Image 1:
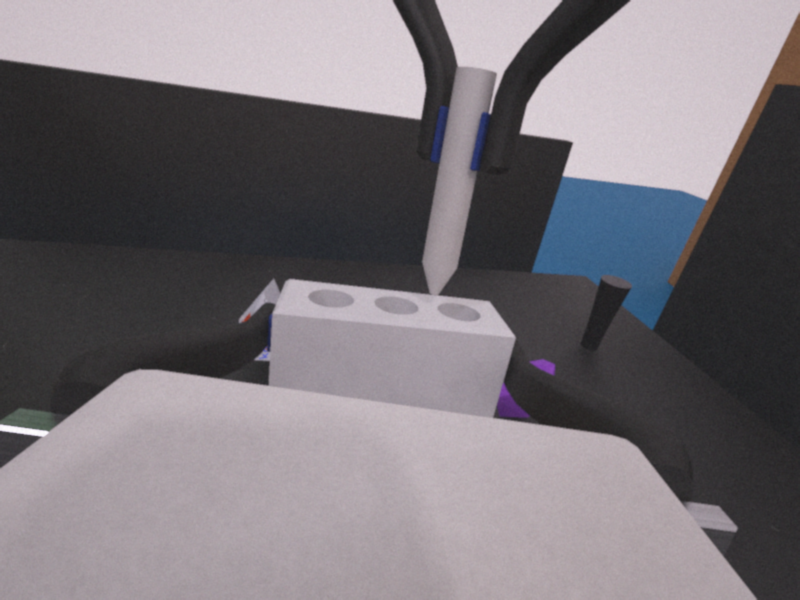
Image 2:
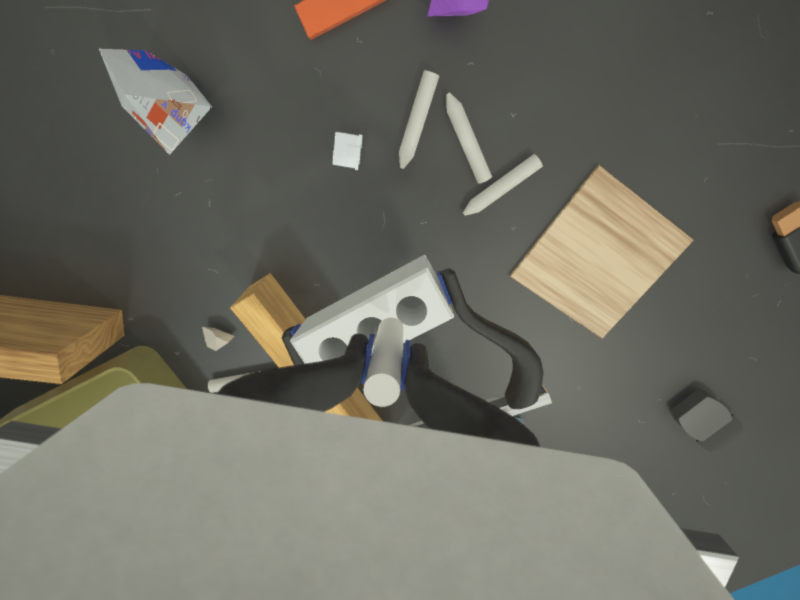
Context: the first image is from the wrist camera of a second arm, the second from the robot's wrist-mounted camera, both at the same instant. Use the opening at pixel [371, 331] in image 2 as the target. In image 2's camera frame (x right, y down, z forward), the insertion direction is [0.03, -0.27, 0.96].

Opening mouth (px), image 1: (396, 305)
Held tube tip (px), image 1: (434, 293)
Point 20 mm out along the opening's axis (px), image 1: (407, 241)
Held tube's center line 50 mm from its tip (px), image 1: (467, 119)
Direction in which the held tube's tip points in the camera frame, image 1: [-0.15, 0.92, 0.36]
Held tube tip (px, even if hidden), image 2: (392, 322)
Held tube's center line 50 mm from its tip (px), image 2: (384, 373)
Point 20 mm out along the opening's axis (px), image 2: (367, 348)
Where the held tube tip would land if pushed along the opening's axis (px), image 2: (392, 318)
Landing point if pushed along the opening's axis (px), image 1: (431, 307)

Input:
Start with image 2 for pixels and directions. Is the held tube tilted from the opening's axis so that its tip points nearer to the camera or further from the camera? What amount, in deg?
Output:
0°

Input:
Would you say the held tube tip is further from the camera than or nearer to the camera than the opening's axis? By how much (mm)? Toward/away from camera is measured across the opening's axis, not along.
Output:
Nearer, 7.8 mm

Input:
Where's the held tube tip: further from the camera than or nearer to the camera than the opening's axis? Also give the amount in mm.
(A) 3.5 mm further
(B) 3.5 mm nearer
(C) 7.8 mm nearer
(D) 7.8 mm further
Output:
C
